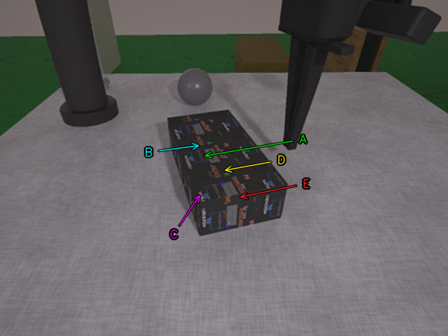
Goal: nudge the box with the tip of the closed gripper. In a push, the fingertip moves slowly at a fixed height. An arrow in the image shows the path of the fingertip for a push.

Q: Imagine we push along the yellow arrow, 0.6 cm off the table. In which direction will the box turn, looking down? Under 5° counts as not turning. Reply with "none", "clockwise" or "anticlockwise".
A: none

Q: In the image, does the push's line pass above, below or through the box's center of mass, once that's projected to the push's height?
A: Through it

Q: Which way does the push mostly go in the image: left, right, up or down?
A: left

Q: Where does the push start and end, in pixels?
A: From [270, 162] to [225, 170]
